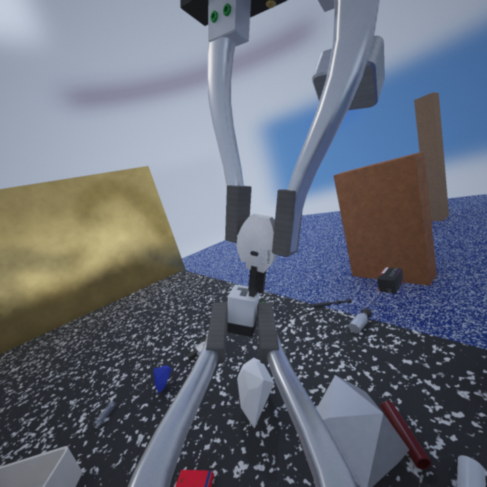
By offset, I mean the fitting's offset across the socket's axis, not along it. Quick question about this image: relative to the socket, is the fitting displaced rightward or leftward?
It's displaced rightward.
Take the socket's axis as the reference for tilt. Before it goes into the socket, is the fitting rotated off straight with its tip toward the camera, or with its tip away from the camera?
It's rotated with its tip away from the camera.
